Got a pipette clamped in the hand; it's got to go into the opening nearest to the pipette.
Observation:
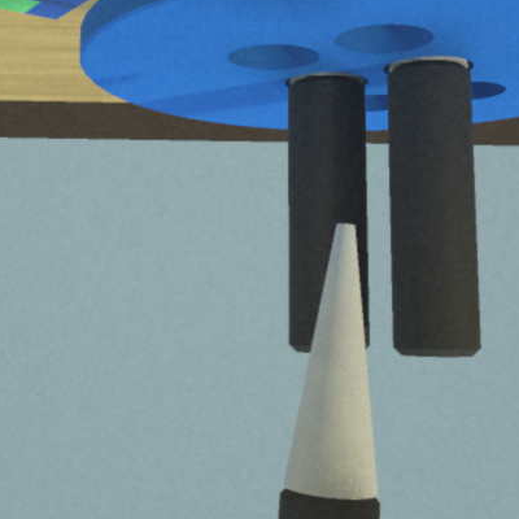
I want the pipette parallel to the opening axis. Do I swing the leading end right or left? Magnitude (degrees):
left, 4 deg

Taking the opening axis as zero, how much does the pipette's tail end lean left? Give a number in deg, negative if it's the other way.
+4

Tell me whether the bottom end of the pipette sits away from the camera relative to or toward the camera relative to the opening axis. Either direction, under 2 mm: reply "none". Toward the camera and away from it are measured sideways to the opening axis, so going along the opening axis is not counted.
none

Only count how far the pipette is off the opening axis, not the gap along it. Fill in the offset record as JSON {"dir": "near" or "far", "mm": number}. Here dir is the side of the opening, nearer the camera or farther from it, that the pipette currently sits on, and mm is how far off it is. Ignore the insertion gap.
{"dir": "near", "mm": 1.4}

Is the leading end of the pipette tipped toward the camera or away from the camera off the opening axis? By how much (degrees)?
away, 1 deg

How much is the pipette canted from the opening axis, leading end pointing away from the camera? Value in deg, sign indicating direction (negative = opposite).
+1

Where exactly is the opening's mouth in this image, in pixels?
[383, 39]

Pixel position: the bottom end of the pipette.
[345, 224]

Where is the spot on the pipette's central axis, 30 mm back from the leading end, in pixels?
[330, 482]

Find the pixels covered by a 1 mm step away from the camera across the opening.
2.3

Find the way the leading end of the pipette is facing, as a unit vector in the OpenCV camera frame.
[0.08, -0.98, 0.17]

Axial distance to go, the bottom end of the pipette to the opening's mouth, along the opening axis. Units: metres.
0.0236 m

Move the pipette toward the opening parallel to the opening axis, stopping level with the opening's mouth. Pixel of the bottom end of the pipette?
[343, 37]

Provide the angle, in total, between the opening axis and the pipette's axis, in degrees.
4 deg
